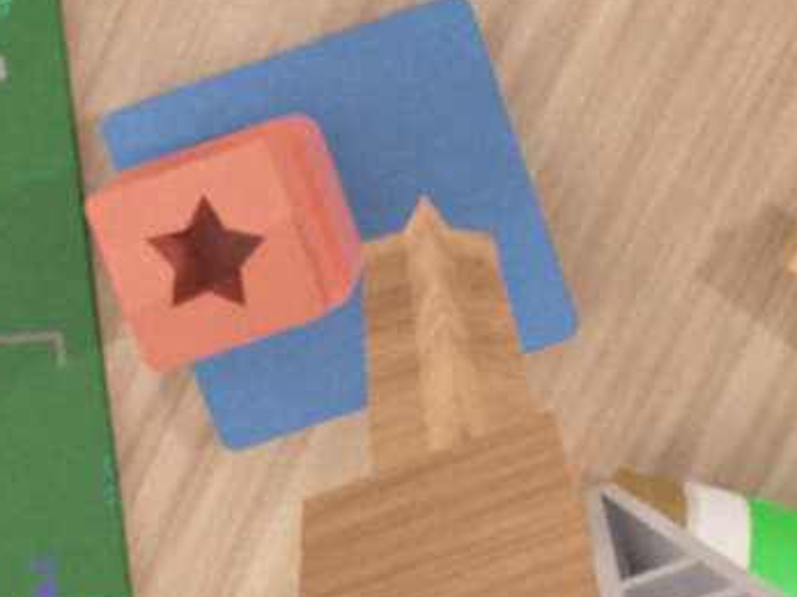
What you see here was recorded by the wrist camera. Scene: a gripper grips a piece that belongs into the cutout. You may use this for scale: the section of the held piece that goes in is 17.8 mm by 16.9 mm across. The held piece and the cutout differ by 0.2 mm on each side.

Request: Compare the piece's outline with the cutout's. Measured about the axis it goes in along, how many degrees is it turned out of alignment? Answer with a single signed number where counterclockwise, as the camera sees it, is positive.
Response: +2 degrees

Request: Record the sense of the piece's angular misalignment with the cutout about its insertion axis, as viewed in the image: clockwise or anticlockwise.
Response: anticlockwise

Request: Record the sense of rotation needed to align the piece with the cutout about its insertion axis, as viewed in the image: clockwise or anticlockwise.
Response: clockwise

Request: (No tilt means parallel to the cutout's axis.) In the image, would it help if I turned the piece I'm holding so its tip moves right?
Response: Yes

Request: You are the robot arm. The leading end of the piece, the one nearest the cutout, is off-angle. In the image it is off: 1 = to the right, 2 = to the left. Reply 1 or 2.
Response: 2

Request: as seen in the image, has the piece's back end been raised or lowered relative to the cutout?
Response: it's been lowered.

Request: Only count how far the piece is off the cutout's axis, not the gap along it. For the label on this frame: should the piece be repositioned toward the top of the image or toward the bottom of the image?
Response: Bottom

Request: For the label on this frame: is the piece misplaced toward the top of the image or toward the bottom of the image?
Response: Top

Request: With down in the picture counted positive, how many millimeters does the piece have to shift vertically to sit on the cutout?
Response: 2.3 mm

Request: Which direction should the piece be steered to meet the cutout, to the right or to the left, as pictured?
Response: It should be steered to the left.
